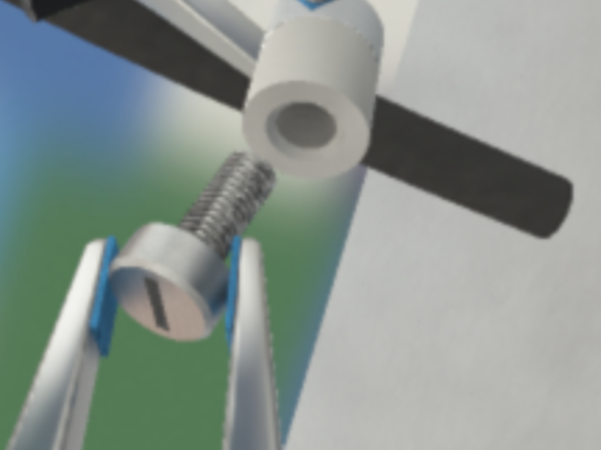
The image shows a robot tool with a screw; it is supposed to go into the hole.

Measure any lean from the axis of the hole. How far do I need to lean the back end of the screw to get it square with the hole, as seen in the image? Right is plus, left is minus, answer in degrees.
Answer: 16°
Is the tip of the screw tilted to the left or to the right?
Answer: The tip is tilted to the right.
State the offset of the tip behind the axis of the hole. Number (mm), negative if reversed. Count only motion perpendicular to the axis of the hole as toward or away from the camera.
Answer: 3.0
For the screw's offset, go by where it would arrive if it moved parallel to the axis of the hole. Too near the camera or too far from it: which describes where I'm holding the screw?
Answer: Too far from it.
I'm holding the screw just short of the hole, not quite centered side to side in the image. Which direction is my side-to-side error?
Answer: Leftward.
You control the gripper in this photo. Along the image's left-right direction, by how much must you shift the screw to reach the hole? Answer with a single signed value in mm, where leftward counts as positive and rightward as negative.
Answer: -5.9 mm
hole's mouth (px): [304, 132]
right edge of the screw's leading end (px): [276, 182]
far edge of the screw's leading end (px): [249, 187]
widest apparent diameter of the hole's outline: 62 px
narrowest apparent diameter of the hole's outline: 45 px
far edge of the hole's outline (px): [299, 153]
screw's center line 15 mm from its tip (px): [201, 242]
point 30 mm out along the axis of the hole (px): [269, 292]
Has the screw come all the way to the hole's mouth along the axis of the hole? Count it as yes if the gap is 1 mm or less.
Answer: no
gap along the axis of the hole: 7.1 mm
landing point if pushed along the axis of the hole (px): [261, 137]
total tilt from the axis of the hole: 17 deg
